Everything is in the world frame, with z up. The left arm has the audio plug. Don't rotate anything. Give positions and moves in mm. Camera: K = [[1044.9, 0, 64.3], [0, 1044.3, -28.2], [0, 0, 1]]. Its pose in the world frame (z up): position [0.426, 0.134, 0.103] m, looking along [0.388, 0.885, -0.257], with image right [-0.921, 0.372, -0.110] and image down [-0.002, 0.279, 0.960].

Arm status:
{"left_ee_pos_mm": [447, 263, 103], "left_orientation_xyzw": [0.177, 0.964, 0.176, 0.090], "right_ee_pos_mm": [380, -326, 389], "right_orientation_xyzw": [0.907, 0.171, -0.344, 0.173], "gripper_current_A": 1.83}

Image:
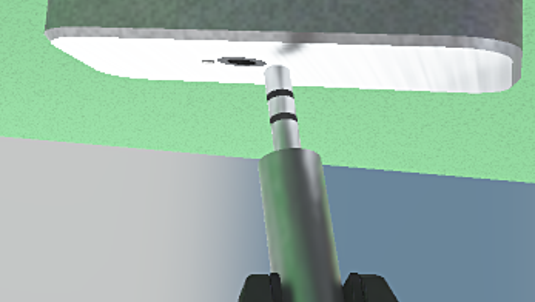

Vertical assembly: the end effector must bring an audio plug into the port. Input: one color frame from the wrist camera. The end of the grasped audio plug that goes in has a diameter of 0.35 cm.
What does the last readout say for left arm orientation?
[0.177, 0.964, 0.176, 0.090]
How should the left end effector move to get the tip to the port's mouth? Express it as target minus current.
[6, 4, -2]
